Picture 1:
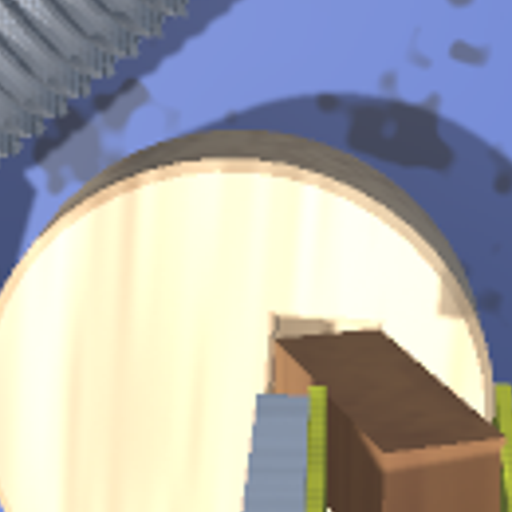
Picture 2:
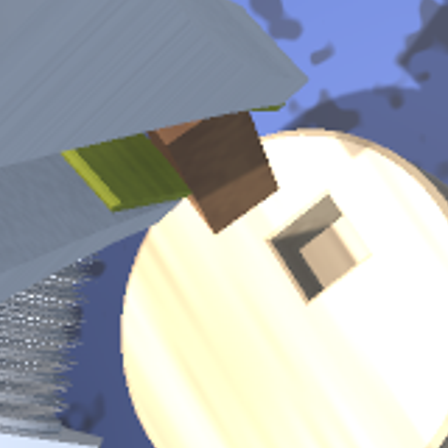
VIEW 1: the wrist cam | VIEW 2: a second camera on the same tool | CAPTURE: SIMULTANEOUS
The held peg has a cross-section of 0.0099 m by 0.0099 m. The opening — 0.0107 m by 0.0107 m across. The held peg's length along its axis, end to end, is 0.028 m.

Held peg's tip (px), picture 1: x=327, y=385
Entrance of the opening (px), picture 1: x=324, y=372
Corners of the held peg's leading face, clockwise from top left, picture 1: x=273, y=338, x=379, y=327, x=378, y=430, x=274, y=443
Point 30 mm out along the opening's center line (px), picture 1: x=318, y=477
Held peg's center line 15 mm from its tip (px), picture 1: x=384, y=444
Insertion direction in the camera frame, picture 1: [0.00, -0.15, 0.99]
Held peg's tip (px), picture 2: x=225, y=183
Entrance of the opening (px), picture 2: x=317, y=246
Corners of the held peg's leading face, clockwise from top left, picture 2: x=171, y=178, x=235, y=133, x=279, y=189, x=215, y=235
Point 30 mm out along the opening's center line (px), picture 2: x=218, y=209
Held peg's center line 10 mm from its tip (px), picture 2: x=210, y=152
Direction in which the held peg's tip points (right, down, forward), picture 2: [0.12, 0.41, 0.91]
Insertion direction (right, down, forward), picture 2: [0.39, 0.22, 0.89]
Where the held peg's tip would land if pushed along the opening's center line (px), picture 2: x=296, y=212
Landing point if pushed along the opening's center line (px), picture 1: x=330, y=317
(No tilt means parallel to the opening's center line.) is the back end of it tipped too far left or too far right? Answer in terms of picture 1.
right
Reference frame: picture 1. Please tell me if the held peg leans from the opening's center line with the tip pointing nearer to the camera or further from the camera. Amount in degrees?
0.8° nearer
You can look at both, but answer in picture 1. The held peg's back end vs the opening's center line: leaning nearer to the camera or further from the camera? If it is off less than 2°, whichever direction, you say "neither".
neither
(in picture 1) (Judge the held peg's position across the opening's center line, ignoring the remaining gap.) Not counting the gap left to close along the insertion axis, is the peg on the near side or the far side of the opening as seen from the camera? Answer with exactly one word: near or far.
near
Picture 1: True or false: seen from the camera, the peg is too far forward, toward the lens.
True
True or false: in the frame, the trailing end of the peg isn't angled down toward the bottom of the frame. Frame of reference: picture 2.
True
